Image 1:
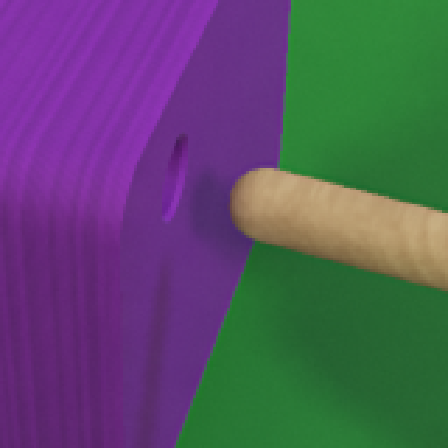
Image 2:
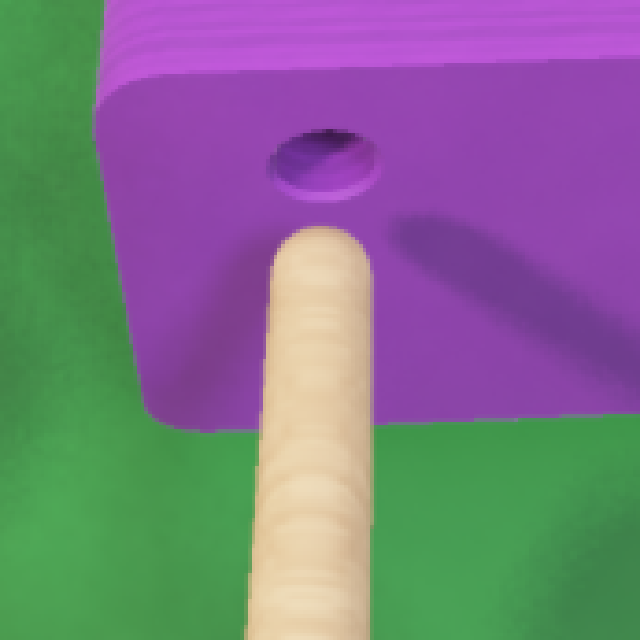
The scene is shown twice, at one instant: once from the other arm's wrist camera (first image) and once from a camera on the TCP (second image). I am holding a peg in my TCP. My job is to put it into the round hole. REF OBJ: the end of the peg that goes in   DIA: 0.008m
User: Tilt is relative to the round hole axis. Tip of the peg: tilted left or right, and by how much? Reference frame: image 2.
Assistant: Right by 5°
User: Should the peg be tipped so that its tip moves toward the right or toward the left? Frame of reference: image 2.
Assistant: Its tip should move toward the left.
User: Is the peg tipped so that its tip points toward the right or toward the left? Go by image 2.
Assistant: Its tip points toward the right.
